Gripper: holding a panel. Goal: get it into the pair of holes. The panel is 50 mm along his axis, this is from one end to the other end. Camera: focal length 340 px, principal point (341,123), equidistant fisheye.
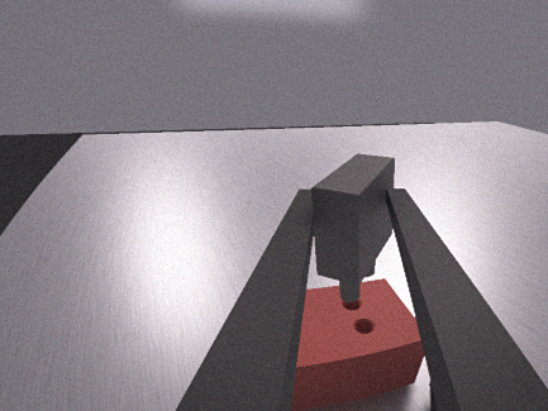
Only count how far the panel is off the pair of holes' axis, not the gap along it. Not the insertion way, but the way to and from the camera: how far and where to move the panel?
10.6 mm farther from the camera
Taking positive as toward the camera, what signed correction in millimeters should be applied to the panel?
-10.6 mm
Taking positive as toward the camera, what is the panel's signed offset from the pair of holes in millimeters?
+10.6 mm
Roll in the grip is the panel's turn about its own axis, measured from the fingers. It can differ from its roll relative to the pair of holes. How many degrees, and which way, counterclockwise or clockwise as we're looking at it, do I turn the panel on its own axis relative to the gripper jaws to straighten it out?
25 degrees counterclockwise
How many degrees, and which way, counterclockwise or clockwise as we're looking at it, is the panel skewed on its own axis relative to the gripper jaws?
25 degrees clockwise
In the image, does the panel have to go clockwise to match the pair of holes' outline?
No.
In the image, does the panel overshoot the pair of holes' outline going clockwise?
Yes.
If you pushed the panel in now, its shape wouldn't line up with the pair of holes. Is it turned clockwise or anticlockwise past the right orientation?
It's turned clockwise past it.
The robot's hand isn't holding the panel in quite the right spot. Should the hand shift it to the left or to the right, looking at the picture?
It should shift it to the right.
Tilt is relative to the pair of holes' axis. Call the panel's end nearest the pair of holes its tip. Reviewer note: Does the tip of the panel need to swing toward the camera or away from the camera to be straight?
The tip needs to swing 3° toward the camera.
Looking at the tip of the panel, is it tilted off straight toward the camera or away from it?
Away
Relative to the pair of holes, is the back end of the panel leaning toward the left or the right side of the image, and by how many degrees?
Toward the left side, 6 degrees
